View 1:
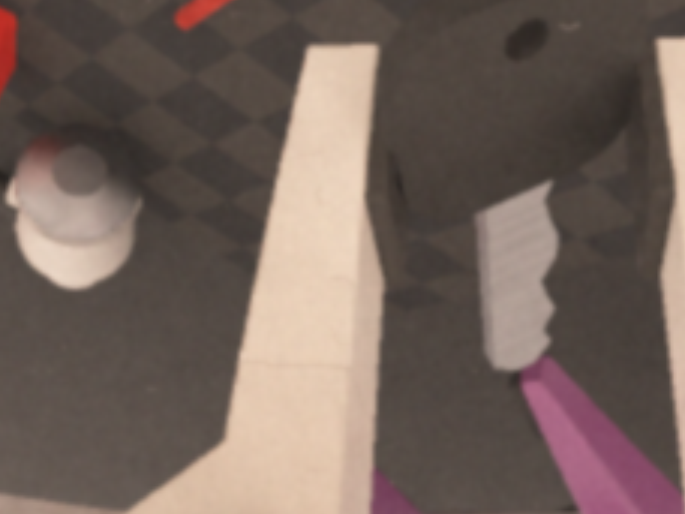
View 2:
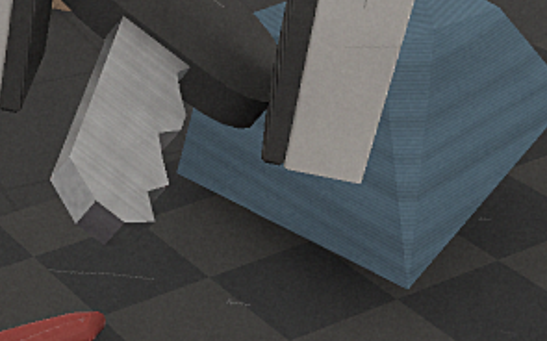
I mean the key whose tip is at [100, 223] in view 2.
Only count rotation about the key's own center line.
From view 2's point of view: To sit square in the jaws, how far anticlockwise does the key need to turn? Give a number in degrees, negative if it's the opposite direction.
28

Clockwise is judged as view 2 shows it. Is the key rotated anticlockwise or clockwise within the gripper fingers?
clockwise

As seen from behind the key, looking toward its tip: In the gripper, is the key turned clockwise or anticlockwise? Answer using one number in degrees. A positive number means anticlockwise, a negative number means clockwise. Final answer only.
28

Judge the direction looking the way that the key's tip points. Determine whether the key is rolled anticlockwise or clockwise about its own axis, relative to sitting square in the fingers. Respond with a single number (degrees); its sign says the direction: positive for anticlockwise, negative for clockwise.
28
